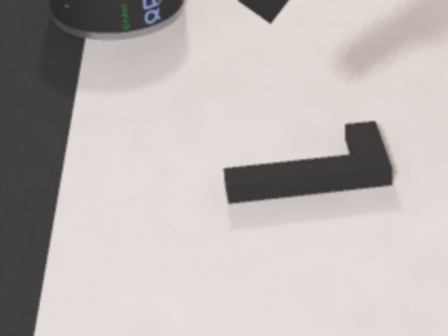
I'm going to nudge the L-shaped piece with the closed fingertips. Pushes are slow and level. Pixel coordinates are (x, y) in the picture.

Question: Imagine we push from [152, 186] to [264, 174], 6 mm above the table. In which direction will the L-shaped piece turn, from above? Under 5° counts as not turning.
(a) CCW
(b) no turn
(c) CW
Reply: b
